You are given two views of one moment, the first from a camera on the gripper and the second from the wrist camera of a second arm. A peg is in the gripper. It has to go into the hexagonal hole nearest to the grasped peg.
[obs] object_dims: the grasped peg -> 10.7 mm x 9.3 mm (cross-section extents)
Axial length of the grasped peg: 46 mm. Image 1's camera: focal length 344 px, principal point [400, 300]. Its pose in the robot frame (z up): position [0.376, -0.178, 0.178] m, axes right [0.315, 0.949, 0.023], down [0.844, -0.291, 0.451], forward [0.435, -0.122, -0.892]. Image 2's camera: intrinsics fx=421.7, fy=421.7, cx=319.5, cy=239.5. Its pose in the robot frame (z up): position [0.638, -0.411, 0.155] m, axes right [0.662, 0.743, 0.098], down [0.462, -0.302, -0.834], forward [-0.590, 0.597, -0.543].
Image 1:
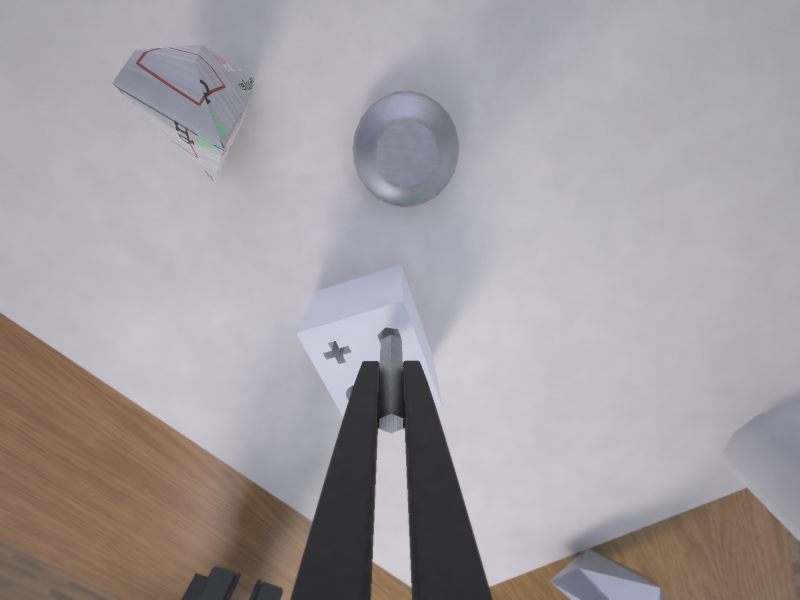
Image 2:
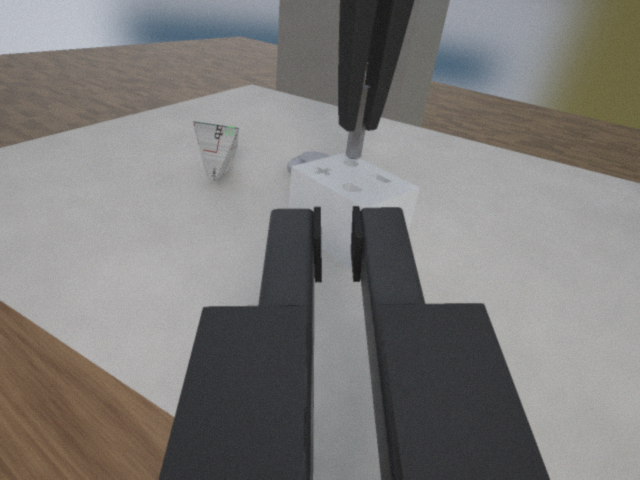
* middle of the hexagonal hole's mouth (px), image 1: [389, 337]
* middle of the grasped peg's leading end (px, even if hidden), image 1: [391, 343]
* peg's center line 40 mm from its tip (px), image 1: [391, 409]
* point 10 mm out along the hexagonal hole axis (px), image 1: [389, 350]
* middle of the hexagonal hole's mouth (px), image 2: [351, 163]
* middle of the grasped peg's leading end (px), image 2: [353, 156]
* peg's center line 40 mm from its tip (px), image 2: [362, 96]
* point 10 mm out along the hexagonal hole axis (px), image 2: [353, 149]
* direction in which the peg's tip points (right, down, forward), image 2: [-0.10, 0.83, 0.54]
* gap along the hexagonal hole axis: 4.8 mm
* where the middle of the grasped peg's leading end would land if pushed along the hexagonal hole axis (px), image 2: [352, 163]
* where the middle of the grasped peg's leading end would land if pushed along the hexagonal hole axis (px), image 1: [391, 337]

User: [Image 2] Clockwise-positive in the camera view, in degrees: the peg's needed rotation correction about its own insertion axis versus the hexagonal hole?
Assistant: -19.0°

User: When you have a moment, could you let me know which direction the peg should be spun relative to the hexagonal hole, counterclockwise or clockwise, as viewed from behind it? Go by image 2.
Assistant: Counterclockwise
